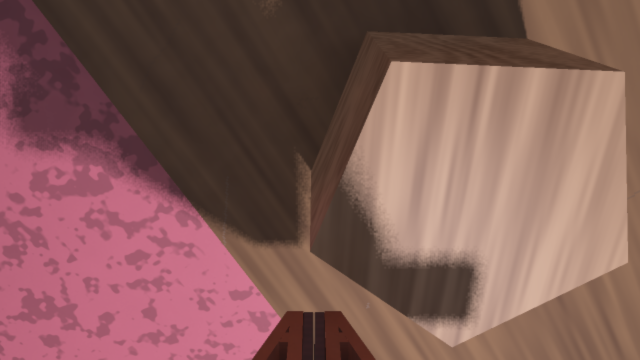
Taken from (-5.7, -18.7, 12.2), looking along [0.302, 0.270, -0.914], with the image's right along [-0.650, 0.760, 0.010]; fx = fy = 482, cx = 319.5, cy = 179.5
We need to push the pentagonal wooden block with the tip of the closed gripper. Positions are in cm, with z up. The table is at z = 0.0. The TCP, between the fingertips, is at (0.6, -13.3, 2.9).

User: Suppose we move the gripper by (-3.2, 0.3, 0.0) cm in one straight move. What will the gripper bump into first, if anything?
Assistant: The pentagonal wooden block

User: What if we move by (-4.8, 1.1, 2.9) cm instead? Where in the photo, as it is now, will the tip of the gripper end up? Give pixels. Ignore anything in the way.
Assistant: (547, 319)

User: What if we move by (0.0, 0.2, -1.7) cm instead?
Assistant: (319, 297)
